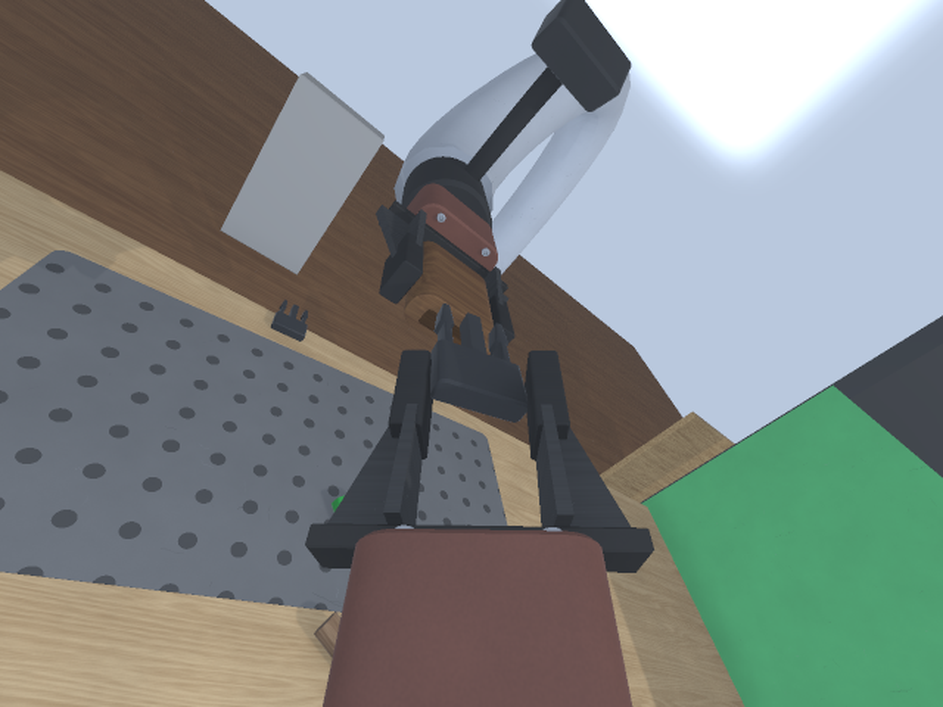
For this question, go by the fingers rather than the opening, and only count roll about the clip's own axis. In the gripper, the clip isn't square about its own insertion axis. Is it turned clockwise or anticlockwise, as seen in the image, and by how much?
clockwise, 27.7°

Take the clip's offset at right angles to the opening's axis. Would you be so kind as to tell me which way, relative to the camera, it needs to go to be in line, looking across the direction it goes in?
Away from the camera

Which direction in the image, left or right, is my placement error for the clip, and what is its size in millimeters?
Right, 8.4 mm

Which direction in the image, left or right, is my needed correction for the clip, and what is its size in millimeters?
Left, 8.4 mm

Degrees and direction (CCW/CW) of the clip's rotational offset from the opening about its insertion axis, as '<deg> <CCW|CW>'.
13.4 CCW

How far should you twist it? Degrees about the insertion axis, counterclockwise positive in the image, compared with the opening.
-13.4

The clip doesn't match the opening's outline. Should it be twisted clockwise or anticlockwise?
clockwise
